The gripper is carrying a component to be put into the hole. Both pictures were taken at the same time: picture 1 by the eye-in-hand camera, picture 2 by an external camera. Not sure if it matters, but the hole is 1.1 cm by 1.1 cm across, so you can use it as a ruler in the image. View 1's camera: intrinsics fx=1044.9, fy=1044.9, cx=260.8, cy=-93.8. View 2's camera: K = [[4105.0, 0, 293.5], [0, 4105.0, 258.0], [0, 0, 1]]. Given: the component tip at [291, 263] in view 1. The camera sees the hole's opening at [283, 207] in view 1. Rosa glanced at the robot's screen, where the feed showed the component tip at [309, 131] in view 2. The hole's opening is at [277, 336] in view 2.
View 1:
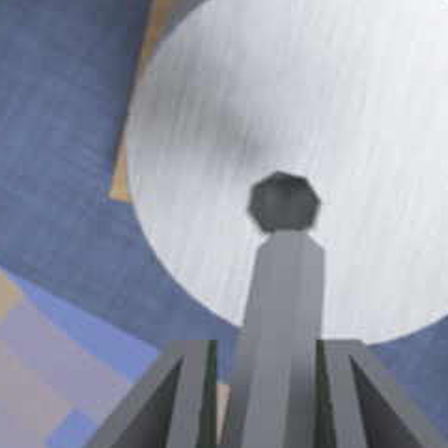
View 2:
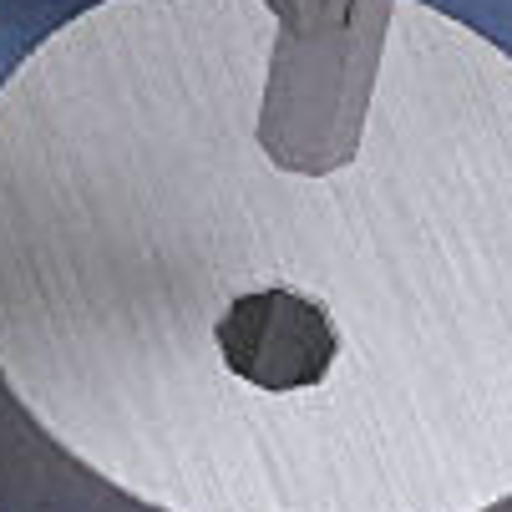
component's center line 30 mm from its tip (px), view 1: [273, 400]
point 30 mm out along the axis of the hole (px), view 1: [280, 308]
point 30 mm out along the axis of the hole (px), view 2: [332, 168]
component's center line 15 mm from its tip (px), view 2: [329, 41]
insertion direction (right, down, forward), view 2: [-0.17, 0.52, 0.83]
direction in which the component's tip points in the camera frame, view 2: [-0.12, 0.51, 0.85]
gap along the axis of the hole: 27.7 mm
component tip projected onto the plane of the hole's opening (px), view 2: [259, 287]
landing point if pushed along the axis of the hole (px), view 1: [292, 176]
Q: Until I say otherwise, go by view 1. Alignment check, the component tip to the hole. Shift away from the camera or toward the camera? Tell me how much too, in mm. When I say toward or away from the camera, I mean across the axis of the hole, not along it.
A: away, 5.5 mm
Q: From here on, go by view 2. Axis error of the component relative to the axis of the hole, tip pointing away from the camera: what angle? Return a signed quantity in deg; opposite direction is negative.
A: 2
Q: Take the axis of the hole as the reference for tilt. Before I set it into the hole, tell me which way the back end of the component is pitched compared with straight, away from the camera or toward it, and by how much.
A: Toward the camera by 2°
